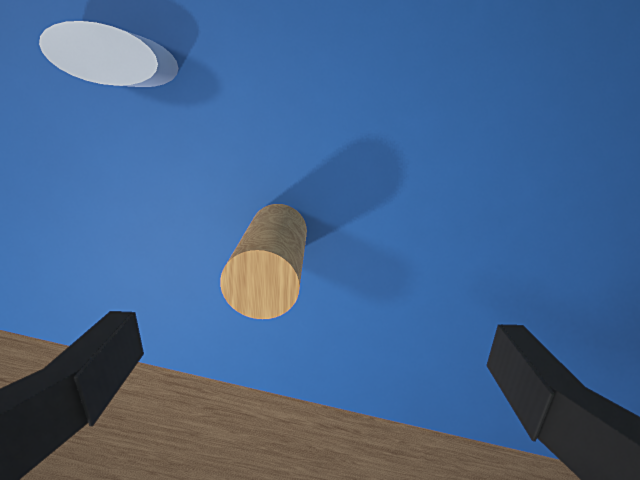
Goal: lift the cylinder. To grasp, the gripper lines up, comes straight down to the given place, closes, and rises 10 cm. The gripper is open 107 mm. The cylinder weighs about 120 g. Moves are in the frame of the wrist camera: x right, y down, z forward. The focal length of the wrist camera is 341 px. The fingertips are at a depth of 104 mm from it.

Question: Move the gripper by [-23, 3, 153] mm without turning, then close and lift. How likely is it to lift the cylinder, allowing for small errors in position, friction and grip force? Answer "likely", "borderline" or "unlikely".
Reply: borderline
